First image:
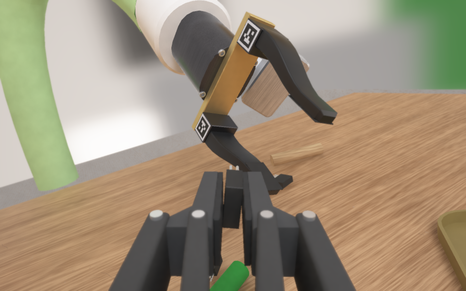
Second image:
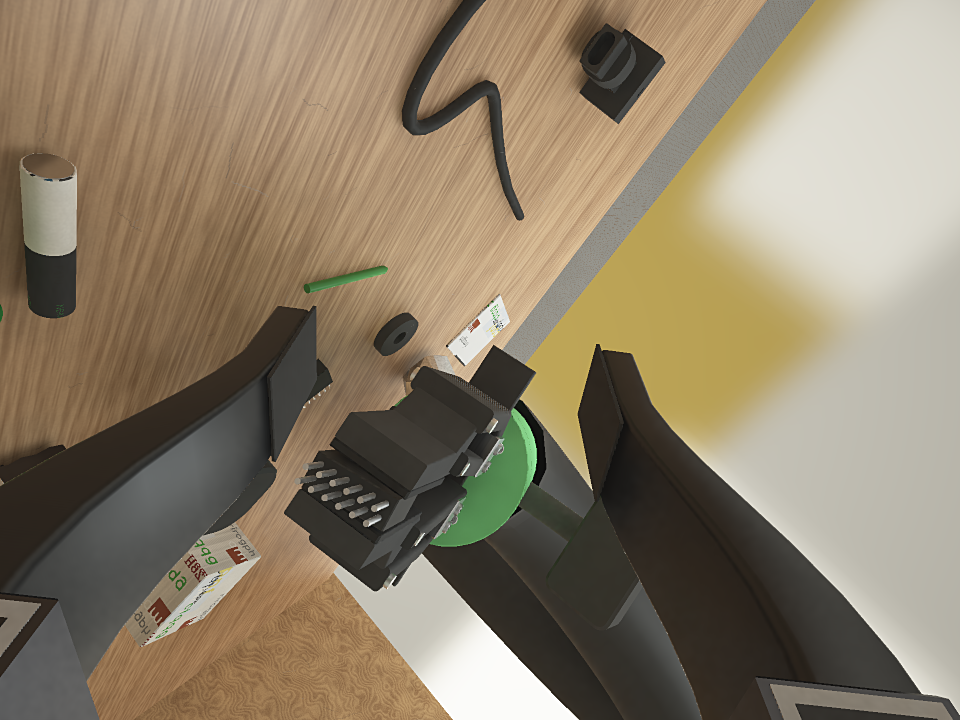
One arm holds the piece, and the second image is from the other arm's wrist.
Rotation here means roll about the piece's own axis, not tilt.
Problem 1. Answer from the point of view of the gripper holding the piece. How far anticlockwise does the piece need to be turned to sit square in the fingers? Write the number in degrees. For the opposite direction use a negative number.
5
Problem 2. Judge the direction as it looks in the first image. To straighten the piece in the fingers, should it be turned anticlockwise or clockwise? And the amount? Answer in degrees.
5° anticlockwise
